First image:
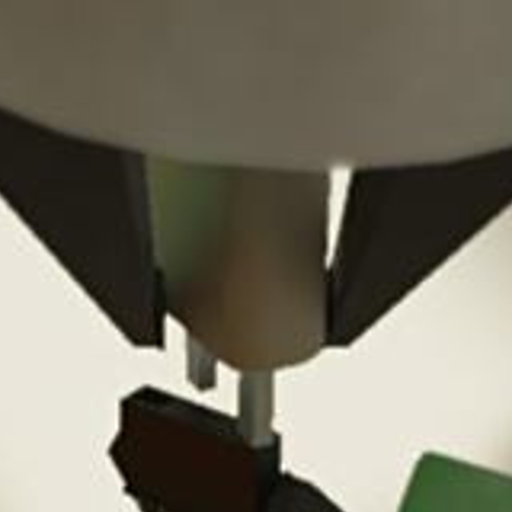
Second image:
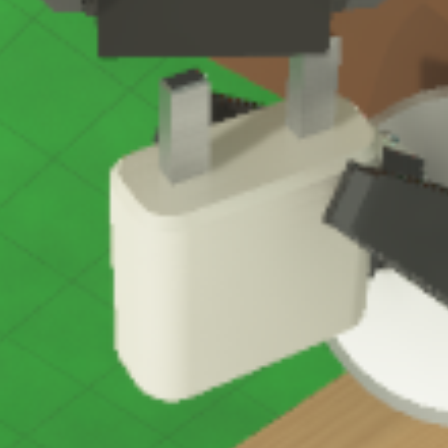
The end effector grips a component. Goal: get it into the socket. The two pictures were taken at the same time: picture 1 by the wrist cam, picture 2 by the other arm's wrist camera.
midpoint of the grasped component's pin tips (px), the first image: (227, 411)
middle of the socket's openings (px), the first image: (198, 414)
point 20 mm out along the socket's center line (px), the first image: (197, 316)
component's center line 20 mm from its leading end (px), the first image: (227, 312)
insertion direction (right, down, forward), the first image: [0.01, 0.88, 0.47]
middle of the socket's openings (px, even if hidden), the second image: (212, 41)
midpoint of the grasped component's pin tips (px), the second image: (251, 56)
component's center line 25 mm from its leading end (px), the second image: (247, 185)
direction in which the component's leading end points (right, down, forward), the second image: [-0.01, -0.79, -0.61]
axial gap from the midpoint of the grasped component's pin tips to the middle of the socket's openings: 1.8 mm
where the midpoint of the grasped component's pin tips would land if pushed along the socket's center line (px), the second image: (251, 46)
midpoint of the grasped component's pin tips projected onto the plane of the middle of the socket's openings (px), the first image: (226, 419)
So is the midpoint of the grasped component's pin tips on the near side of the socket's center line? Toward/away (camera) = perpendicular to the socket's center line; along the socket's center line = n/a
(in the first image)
yes
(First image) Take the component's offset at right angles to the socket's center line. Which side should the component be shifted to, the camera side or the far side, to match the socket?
The far side, 2.2 mm.
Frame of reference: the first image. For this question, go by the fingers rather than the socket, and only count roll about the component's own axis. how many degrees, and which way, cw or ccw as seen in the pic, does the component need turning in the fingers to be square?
26° cw
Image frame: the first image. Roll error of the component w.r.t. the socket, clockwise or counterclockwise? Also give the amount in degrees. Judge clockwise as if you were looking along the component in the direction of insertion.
27 deg clockwise
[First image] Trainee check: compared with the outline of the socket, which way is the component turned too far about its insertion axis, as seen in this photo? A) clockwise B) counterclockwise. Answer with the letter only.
A
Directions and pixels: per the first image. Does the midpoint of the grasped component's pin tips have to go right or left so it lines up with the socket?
left
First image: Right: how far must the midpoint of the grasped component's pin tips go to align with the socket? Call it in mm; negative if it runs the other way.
-5.4
